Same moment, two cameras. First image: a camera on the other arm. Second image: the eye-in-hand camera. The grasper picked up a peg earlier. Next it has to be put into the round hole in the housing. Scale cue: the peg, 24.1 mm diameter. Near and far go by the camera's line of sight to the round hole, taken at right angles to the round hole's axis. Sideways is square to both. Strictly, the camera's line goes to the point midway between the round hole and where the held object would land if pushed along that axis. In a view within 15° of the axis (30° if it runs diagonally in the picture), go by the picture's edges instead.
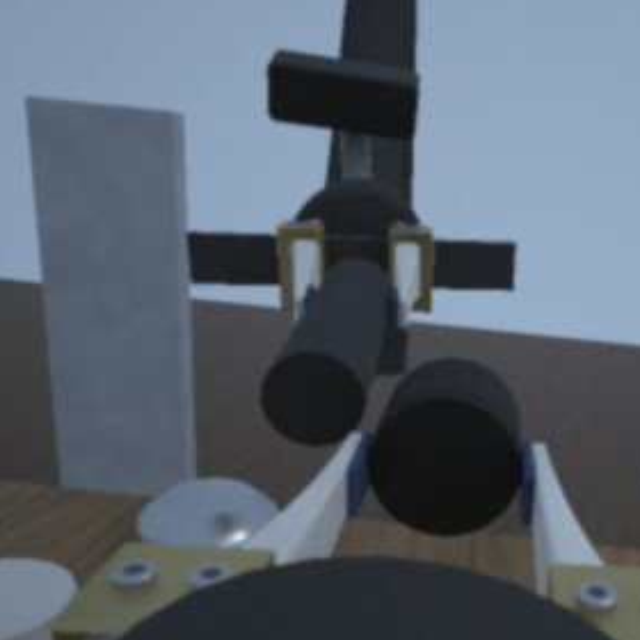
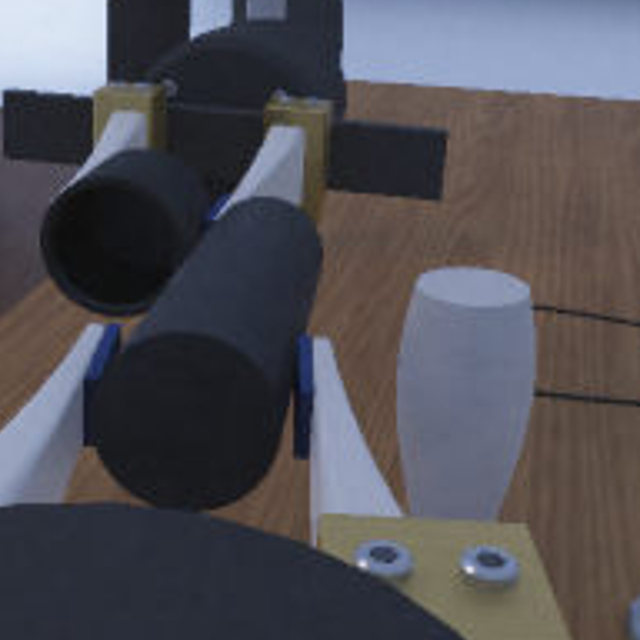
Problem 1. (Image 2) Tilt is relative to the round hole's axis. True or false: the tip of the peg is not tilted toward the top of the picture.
True

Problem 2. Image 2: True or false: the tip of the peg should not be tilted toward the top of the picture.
False

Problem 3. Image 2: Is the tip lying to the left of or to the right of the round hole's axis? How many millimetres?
right, 33 mm

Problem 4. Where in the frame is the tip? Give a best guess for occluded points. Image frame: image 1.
[313, 400]

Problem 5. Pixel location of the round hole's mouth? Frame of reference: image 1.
[452, 422]

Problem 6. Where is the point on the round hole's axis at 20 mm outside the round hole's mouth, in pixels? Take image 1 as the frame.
[457, 396]

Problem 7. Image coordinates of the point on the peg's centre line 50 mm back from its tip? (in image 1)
[341, 332]

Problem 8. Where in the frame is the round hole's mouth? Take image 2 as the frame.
[111, 248]

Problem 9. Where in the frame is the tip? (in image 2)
[264, 253]

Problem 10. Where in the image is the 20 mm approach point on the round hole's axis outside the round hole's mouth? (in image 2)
[80, 280]

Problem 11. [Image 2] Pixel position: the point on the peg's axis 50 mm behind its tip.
[232, 324]

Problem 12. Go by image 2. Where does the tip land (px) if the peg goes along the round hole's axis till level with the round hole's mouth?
[266, 251]

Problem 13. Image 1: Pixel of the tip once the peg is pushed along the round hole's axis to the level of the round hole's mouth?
[311, 402]

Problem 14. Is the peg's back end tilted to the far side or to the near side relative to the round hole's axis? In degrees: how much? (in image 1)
near side, 3.6 degrees

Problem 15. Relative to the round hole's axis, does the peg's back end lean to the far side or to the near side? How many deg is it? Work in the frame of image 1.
near side, 3.6 degrees
